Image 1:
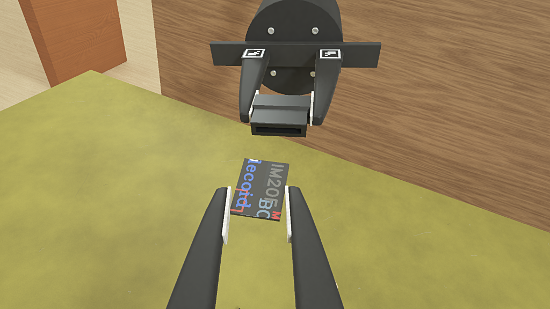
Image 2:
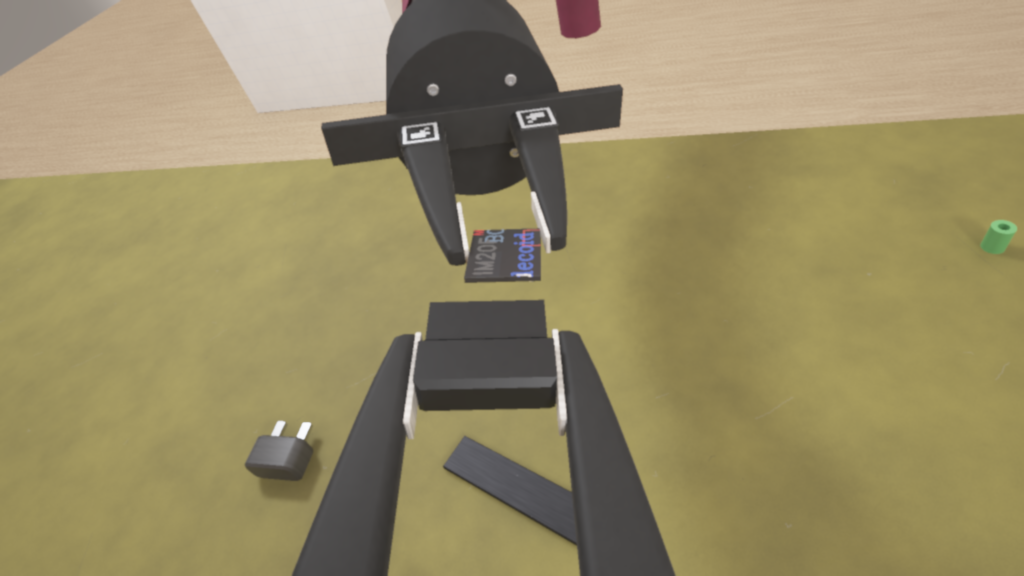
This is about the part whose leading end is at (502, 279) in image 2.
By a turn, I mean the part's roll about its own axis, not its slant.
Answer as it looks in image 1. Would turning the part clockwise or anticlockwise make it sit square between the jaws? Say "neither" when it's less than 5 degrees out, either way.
neither
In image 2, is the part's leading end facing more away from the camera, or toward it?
toward
